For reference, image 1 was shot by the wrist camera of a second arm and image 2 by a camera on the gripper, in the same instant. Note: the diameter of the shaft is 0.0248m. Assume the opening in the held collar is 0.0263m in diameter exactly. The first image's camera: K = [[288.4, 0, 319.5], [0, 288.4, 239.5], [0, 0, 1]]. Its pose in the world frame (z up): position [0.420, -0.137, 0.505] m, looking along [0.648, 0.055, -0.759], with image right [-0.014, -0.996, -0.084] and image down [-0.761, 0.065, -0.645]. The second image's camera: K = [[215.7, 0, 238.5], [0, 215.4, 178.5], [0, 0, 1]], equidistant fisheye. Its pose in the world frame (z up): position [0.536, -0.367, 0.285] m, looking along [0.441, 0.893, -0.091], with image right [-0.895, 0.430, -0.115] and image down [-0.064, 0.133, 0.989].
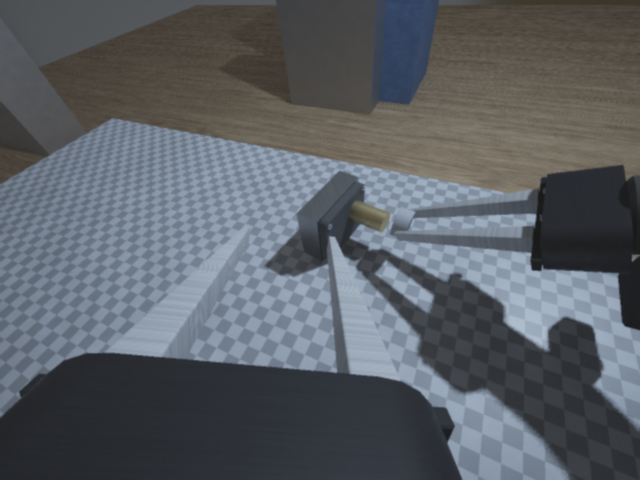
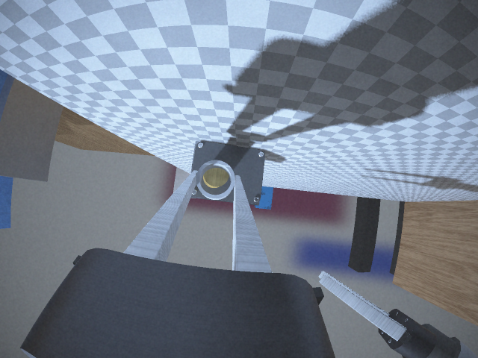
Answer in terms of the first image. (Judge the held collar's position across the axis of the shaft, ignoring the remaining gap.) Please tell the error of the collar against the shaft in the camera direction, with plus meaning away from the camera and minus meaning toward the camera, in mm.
-6 mm
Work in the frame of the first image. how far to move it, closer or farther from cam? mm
farther, 6 mm
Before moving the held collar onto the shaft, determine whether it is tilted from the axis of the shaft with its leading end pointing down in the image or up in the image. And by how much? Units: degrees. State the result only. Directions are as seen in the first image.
1° down
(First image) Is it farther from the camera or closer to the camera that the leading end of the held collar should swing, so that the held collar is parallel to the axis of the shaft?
farther
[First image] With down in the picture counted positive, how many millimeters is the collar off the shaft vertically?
-6 mm
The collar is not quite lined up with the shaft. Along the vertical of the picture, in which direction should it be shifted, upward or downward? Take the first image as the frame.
Downward
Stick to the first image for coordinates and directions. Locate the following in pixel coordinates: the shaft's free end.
(385, 222)
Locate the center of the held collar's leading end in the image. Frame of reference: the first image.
(395, 220)
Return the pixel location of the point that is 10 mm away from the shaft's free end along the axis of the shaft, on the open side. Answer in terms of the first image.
(393, 225)
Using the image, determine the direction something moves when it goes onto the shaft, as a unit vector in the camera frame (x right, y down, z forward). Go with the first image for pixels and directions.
[-0.82, -0.39, 0.42]
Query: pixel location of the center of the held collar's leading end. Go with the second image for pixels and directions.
(215, 181)
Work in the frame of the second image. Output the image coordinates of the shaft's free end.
(216, 173)
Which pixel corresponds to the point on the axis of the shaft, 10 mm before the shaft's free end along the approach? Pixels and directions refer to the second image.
(217, 172)
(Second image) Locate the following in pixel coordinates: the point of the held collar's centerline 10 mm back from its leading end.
(215, 180)
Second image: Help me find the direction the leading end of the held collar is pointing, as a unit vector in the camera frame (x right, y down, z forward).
[-0.08, 0.17, 0.98]
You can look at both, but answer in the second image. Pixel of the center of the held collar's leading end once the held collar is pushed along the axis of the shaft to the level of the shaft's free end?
(215, 182)
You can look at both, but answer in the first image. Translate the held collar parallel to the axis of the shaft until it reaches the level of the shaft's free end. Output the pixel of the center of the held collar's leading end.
(386, 217)
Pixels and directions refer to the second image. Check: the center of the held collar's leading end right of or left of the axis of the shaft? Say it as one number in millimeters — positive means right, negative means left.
-1
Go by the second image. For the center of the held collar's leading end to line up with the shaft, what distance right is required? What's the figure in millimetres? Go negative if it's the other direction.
1
